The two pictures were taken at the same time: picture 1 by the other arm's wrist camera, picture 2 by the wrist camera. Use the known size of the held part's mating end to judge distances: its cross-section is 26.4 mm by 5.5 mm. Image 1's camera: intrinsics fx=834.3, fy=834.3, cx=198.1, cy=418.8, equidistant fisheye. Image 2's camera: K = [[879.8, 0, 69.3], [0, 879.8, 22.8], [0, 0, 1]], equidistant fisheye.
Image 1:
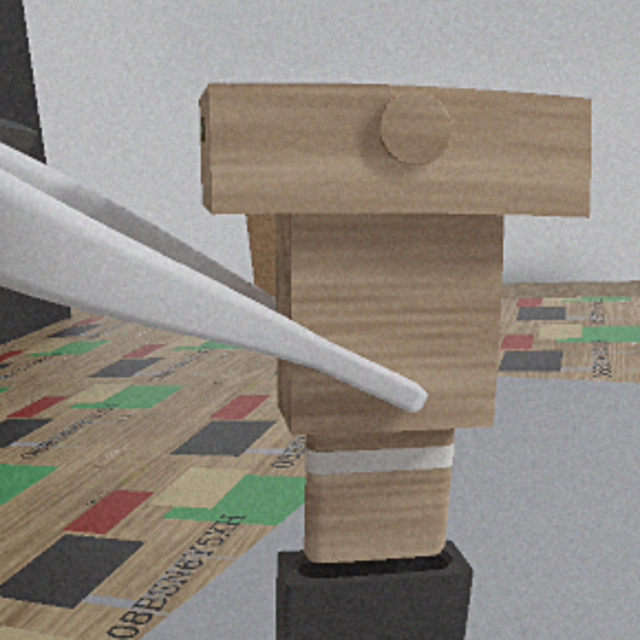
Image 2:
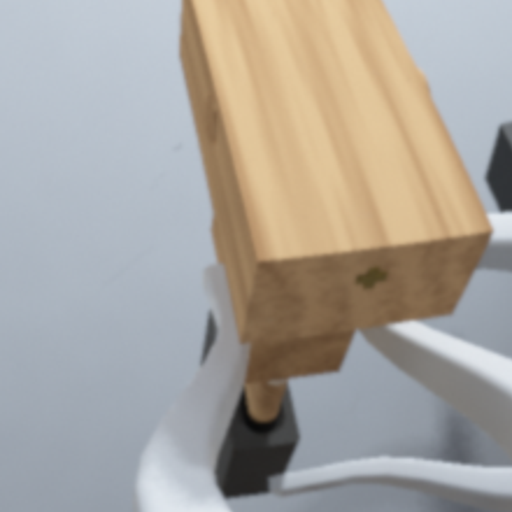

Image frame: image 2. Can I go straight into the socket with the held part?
Yes. It's lined up and straight, so slide it straight in.
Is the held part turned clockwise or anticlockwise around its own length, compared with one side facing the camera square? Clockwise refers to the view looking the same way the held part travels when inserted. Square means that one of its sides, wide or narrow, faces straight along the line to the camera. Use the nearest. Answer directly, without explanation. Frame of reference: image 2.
anticlockwise
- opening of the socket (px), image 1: (374, 562)
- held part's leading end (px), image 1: (375, 552)
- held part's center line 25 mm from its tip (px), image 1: (381, 421)
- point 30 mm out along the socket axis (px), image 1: (382, 404)
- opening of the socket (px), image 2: (253, 372)
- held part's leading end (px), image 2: (254, 367)
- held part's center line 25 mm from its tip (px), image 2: (271, 301)
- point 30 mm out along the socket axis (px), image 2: (273, 292)
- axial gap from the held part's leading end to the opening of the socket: 2.0 mm
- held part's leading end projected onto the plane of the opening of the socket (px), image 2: (253, 372)
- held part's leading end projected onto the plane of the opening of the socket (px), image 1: (374, 562)
